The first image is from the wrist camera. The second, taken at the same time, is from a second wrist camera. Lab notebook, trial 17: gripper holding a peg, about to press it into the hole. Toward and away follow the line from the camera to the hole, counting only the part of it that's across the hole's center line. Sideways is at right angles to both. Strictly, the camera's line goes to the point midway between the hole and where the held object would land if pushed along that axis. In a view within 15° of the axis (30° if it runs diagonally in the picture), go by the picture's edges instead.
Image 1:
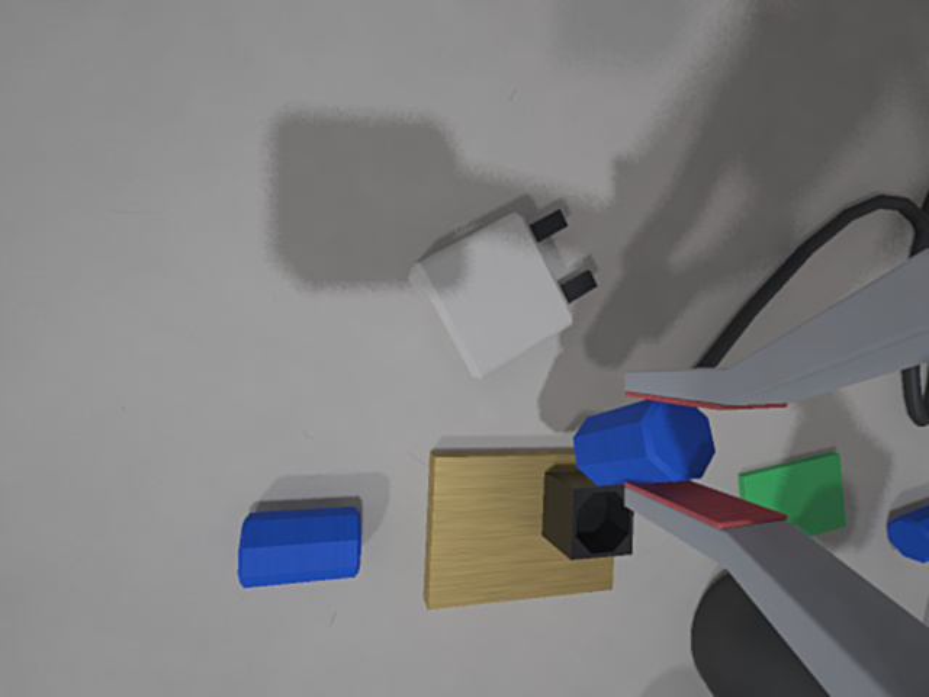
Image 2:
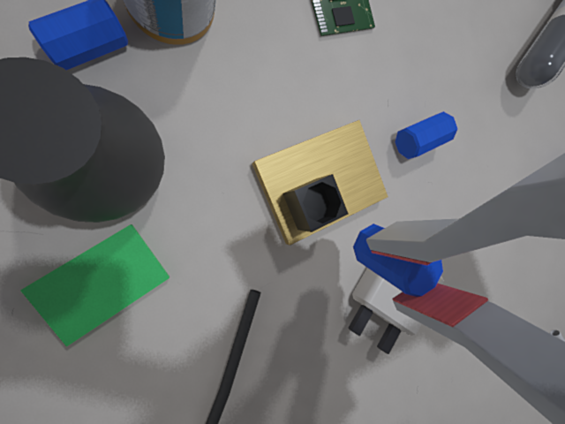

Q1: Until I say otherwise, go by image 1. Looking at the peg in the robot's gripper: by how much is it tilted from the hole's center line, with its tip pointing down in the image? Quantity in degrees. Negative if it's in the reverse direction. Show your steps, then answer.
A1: Tip at [601, 450]
30 mm back along its center line: [679, 436]
If it were straight, that would be at [681, 479]
The difference has a component of 37.2 px up in the image
At about 4.73 px/mm, that's 37.2 / 4.73 = 7.9 mm
Its tail end leans asin(7.9 / 30) = 15° that way, so its tip points down in the image
So: 15
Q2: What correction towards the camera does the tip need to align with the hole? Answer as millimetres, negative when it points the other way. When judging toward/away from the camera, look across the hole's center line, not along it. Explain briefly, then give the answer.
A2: Image 1: tip at [601, 450], hole at [603, 522]
Image 2: tip at [369, 243], hole at [322, 202]
Let g be the gap along the axis, d the offset away from image 1's camera, and s the offset downward in image 1
s ≈ -17.7 mm
In image 1 it looks -8.7 mm out along the axis: 0.6 g + 0.8 d + 0.07 s = -8.7
In image 2 it looks 19.2 mm out along the axis: 0.41 g - 0.91 d + 0.09 s = 19.2
Solving: g = 11.3 mm, d = -17.8 mm
So: -17.8
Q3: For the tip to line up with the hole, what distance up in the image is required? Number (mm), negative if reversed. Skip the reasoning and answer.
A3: -17.7
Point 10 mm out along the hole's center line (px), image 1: [623, 534]
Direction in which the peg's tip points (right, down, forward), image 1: [-0.29, 0.29, 0.91]
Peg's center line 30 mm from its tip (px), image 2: [423, 273]
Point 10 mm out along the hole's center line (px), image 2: [332, 202]
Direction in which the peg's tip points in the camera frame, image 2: [-0.38, -0.26, 0.89]
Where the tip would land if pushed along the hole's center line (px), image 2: [356, 240]
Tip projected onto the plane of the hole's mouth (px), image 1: [580, 442]
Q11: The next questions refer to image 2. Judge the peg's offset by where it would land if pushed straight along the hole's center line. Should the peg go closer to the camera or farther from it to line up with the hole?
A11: Closer
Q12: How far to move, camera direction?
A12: 18.7 mm toward the camera.
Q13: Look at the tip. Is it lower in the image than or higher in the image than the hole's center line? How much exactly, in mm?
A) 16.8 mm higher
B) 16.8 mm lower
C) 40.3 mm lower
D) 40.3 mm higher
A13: B
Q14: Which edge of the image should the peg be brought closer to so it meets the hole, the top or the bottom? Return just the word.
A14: top
